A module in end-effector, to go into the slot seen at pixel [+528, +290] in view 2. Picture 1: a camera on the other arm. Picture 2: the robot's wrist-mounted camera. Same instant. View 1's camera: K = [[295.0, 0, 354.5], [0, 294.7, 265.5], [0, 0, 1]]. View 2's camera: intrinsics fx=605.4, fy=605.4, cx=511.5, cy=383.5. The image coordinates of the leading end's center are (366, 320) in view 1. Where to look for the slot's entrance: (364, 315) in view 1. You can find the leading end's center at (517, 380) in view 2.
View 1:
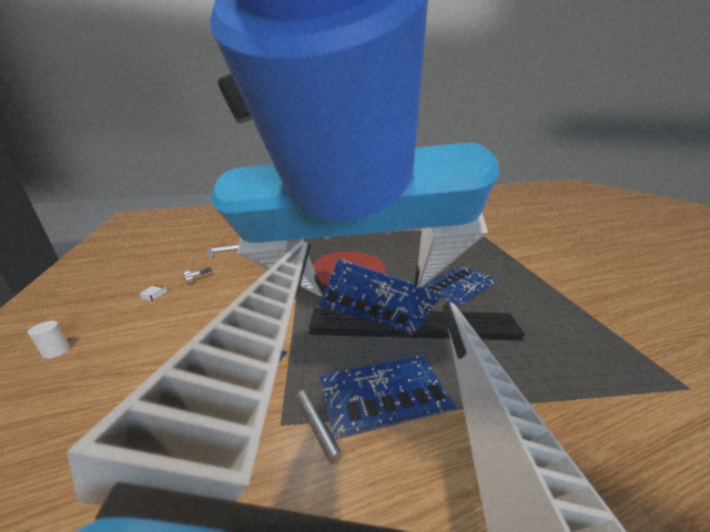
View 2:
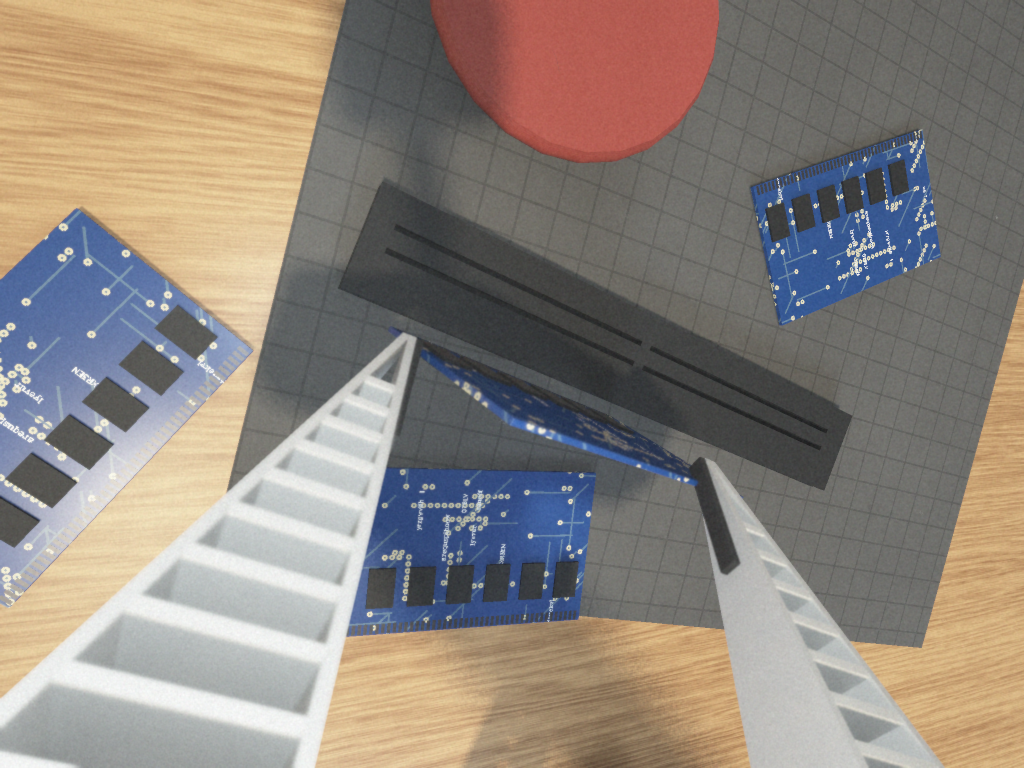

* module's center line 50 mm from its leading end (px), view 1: (387, 283)
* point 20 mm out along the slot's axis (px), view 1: (365, 299)
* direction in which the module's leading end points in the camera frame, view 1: [-0.34, 0.74, 0.57]
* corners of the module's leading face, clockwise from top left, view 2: (398, 328), (606, 414), (604, 417), (395, 334)
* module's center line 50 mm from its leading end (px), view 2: (627, 452)
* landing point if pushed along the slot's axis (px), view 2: (500, 375)
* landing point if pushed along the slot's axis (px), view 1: (366, 333)
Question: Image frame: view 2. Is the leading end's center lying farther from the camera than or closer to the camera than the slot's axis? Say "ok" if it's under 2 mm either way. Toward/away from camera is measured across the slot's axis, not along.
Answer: closer
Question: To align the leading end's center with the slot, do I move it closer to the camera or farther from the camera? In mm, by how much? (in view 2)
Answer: farther, 7.3 mm
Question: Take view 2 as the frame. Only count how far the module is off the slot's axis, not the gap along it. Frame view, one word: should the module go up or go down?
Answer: up
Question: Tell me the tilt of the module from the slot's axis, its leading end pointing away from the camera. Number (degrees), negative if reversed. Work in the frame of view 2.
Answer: -16
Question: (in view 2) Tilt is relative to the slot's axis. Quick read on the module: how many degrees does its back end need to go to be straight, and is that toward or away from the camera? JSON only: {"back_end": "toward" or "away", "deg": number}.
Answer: {"back_end": "toward", "deg": 16}
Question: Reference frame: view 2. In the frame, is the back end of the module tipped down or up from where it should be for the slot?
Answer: down
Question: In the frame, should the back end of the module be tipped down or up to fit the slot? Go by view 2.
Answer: up
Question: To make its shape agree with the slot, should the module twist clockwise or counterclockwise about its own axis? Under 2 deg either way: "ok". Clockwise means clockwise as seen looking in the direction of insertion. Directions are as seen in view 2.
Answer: ok
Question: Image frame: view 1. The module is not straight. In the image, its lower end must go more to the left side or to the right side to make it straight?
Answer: right
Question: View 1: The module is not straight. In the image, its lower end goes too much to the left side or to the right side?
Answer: left
